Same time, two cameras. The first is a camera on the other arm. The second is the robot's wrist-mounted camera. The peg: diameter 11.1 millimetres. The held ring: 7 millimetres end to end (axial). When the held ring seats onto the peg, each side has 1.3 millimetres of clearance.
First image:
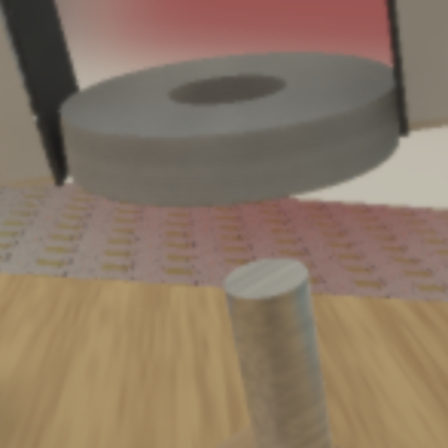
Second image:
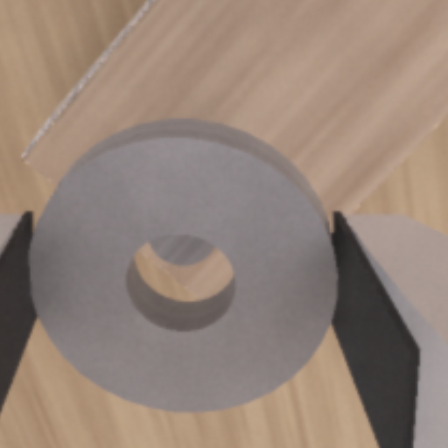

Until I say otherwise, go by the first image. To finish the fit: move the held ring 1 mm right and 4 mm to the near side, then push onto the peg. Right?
Not yet. That move goes the wrong way. Tilt the held ring's tail end 5° left and 4° to the near side, pivoting on its leading end. Shift the held ring 1 mm right and 4 mm to the far side. Then push it straight on.

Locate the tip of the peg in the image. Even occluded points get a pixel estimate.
[265, 277]

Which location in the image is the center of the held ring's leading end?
[232, 153]

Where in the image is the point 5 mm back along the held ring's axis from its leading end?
[228, 110]

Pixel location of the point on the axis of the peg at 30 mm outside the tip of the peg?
[226, 45]

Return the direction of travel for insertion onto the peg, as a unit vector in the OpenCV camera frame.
[0.19, 0.82, 0.54]

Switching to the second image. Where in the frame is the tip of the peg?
[182, 232]

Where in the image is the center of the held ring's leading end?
[185, 256]

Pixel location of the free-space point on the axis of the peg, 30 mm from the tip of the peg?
[178, 325]

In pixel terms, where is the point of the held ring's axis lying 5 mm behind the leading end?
[182, 274]

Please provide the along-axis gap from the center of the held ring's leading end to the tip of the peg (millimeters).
19 mm

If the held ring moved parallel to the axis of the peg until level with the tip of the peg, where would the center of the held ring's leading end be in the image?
[187, 207]

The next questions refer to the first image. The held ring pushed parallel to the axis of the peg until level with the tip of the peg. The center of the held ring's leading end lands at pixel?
[256, 293]

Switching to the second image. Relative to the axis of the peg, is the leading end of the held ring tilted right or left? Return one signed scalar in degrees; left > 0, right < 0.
-4

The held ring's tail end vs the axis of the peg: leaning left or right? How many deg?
left, 4°
